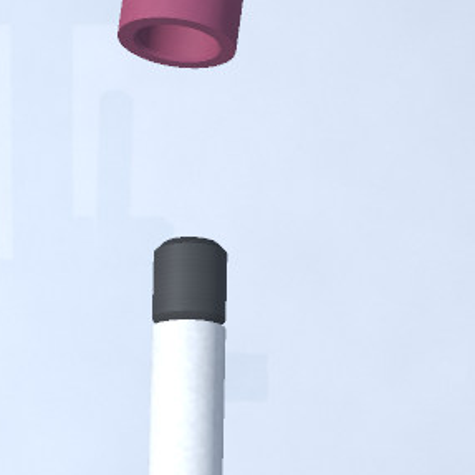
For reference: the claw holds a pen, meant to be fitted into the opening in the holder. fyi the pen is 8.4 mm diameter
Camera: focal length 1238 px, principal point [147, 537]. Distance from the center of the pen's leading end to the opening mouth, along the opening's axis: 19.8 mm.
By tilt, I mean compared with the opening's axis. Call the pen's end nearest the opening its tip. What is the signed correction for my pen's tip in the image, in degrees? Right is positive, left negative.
6°
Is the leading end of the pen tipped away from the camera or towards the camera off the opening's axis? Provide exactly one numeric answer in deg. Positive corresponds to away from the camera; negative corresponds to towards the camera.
+4
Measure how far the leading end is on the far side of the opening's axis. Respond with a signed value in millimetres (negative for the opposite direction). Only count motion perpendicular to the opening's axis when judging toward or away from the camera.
+7.1
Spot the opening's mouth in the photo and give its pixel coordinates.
[176, 44]
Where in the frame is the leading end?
[190, 245]
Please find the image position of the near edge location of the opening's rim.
[178, 26]
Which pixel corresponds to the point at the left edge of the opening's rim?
[135, 38]
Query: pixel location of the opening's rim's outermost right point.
[217, 49]
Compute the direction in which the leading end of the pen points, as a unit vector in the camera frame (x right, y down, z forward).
[0.02, -1.00, 0.06]
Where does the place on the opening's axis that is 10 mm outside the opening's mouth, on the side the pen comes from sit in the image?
[164, 134]
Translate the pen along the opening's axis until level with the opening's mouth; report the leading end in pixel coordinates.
[214, 74]
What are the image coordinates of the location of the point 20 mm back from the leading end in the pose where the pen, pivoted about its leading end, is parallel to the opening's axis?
[166, 417]
